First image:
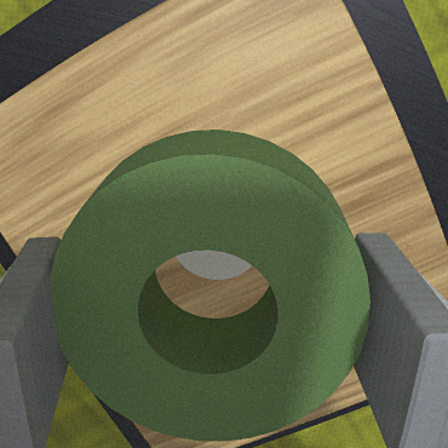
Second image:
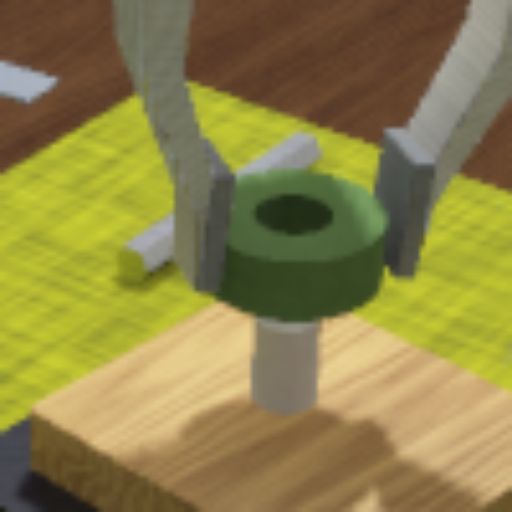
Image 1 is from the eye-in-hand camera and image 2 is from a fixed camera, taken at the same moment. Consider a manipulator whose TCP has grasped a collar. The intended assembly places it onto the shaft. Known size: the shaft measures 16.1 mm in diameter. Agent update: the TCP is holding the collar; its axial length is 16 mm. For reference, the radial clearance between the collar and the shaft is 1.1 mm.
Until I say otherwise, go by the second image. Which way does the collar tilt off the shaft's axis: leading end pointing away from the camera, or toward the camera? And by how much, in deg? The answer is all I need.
0°
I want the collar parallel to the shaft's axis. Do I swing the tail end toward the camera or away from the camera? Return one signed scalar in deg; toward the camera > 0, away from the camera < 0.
0
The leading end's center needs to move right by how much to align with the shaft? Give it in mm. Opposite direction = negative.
-0.3
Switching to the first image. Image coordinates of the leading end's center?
[213, 265]
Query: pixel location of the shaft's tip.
[216, 237]
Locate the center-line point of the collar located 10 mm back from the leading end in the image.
[210, 294]
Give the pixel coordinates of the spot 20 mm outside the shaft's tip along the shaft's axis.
[209, 287]
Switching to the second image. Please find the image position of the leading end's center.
[290, 273]
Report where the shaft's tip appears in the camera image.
[287, 314]
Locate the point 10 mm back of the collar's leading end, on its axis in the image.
[292, 237]
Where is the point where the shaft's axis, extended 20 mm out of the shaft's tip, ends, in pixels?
[291, 241]
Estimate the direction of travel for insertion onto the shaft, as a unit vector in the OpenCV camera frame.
[0.03, 0.85, 0.52]
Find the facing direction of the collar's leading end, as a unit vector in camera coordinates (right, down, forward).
[0.03, 0.86, 0.52]
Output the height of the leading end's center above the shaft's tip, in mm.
11.4
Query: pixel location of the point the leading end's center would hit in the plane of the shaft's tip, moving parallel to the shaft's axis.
[289, 314]
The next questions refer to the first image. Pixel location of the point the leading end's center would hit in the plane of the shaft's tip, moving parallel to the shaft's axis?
[217, 239]
